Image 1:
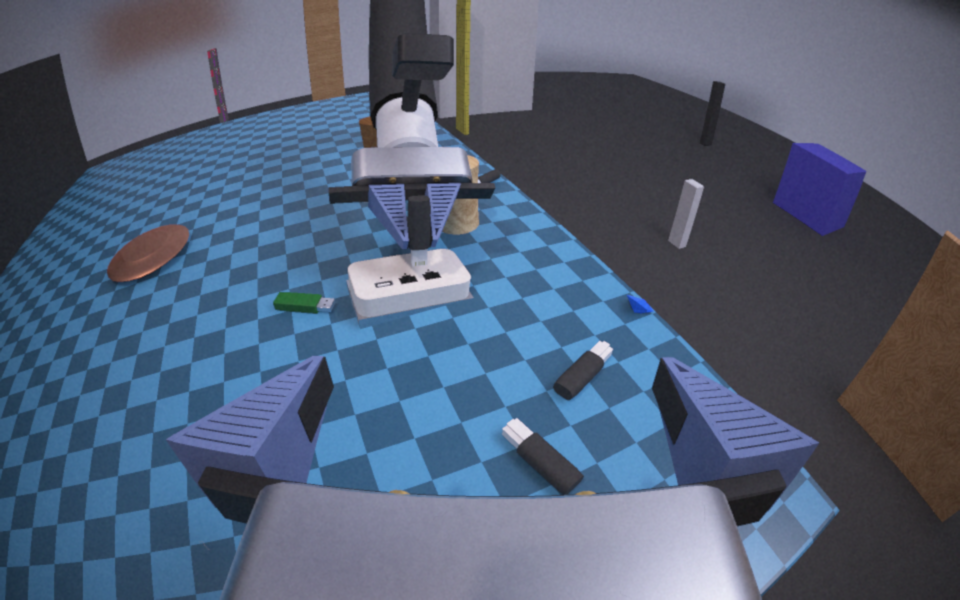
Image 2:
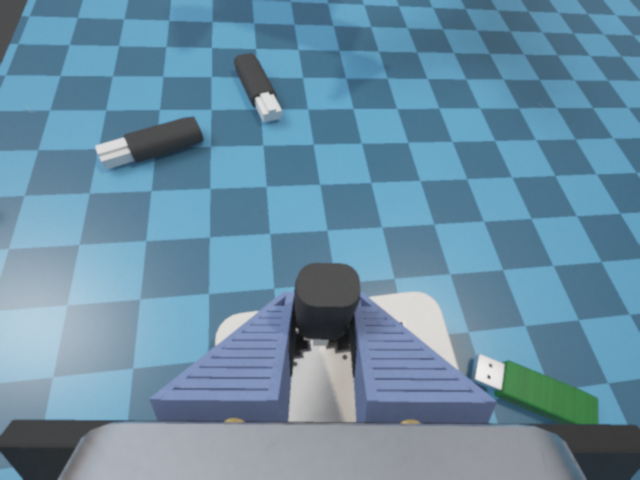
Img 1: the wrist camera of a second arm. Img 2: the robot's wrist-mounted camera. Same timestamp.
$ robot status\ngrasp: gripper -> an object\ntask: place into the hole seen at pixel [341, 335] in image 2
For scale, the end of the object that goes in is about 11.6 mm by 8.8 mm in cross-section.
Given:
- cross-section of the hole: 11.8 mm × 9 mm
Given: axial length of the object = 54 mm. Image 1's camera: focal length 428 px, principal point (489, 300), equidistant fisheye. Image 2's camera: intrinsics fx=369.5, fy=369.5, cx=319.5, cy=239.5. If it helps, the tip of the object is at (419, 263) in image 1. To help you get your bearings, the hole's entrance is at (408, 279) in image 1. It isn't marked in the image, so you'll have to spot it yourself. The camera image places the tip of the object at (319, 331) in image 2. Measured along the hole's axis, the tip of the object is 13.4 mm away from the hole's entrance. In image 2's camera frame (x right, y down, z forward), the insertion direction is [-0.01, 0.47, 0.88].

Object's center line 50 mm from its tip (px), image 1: (419, 203)
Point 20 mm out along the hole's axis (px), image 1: (408, 258)
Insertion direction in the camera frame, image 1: [-0.12, 0.79, 0.61]
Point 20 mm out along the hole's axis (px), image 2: (344, 322)
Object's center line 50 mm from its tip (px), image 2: (327, 289)
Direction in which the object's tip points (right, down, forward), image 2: [-0.04, 0.43, 0.90]
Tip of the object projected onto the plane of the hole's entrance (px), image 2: (319, 339)
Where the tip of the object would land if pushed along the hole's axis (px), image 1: (418, 277)

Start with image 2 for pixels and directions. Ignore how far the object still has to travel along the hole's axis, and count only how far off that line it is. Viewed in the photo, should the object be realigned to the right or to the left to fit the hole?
Right

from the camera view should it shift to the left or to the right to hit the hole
to the right

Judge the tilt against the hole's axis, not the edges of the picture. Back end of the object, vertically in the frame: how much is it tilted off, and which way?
3°, down

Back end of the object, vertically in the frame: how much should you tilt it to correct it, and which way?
3°, up

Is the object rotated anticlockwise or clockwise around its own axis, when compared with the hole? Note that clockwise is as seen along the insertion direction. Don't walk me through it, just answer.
Clockwise

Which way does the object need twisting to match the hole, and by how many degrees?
Counterclockwise, 8°

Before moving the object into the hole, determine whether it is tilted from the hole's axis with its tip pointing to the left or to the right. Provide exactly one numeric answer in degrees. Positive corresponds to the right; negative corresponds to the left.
-2

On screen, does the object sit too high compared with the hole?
No
